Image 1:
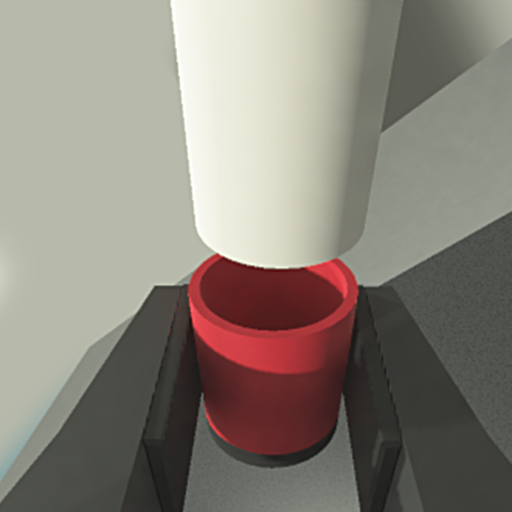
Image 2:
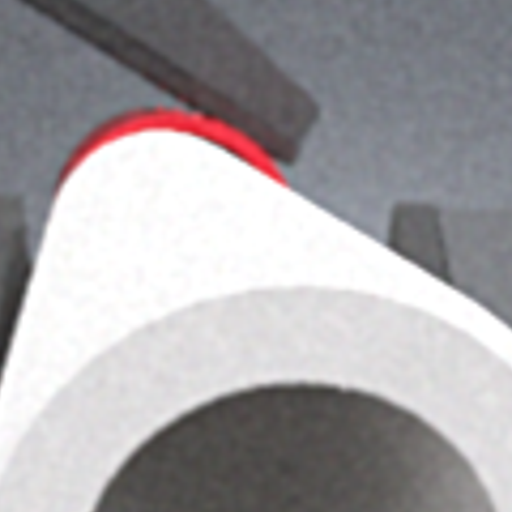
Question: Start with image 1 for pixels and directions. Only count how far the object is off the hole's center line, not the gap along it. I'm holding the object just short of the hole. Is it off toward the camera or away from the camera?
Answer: It's off toward the camera.
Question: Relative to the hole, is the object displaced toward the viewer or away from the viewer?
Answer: Toward the viewer
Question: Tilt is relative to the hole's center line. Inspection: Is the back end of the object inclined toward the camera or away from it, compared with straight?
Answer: The back end is inclined 3° toward the camera.
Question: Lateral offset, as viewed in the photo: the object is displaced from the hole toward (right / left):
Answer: Right
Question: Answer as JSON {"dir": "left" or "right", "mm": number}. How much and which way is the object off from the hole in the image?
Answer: {"dir": "right", "mm": 0.8}
